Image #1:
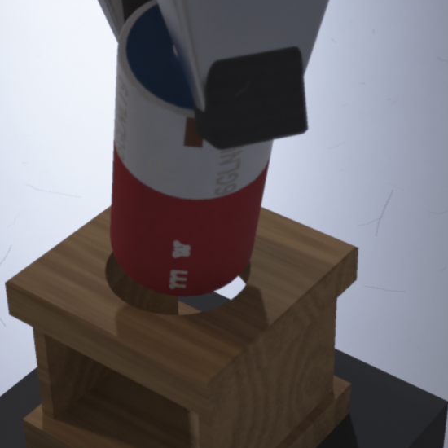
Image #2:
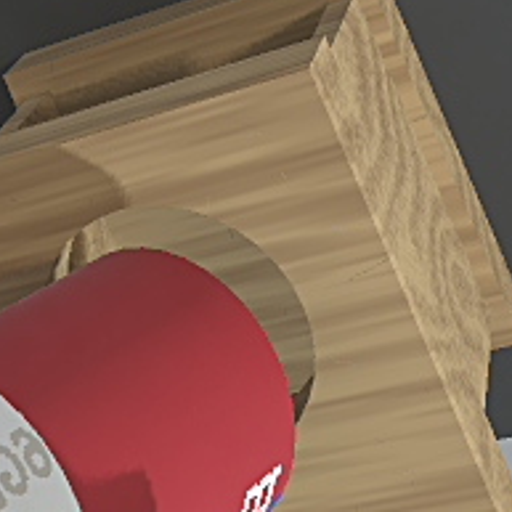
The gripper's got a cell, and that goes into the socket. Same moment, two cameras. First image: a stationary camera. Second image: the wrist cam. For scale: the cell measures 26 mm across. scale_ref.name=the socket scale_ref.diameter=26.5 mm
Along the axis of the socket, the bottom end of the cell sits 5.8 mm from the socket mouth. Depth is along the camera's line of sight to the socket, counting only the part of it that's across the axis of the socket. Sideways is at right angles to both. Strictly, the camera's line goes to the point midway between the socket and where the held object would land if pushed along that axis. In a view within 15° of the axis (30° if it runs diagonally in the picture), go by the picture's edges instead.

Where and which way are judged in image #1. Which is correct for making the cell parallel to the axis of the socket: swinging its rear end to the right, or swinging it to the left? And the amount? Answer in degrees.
5° left
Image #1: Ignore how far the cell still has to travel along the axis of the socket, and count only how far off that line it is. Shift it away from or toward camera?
Toward
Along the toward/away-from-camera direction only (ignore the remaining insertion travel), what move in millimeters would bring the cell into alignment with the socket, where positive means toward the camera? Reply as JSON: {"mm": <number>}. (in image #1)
{"mm": 1.6}
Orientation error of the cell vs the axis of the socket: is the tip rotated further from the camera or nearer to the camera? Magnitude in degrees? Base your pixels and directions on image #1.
19° further
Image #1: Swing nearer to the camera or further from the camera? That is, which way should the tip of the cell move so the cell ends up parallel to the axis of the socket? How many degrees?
19° nearer
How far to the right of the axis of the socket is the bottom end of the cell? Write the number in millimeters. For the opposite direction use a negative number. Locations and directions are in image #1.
1.0
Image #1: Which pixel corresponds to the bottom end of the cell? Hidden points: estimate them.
[182, 236]
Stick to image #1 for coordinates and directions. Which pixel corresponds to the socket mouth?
[177, 267]
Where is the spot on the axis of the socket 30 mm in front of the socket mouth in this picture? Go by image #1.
[172, 128]
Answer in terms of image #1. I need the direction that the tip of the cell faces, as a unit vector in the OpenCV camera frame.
[-0.09, 0.58, 0.81]
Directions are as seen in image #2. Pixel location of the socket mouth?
[174, 338]
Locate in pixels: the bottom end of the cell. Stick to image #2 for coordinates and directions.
[169, 389]
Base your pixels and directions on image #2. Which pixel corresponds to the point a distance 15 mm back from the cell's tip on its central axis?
[72, 457]
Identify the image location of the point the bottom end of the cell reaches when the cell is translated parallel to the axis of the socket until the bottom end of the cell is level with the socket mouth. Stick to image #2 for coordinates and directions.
[184, 356]
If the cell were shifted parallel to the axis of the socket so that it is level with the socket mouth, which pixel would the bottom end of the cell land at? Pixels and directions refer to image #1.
[183, 262]
